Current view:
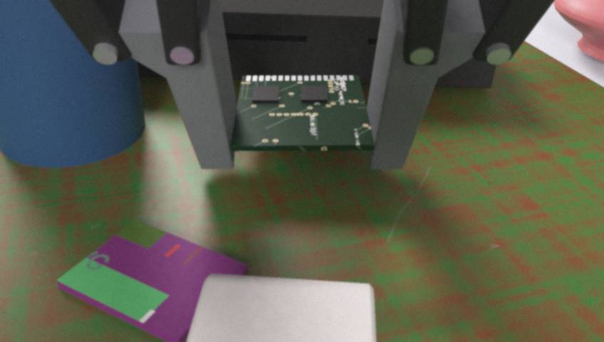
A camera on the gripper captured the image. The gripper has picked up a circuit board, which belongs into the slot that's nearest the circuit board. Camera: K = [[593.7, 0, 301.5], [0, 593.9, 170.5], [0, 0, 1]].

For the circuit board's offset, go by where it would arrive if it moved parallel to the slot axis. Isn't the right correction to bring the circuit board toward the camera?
Yes

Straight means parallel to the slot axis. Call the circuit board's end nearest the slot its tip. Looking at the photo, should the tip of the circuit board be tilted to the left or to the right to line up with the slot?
To the right.

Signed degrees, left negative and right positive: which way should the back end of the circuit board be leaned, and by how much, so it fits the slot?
-2°

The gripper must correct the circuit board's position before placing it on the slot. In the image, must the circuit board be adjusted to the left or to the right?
To the left

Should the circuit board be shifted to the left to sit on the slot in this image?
Yes
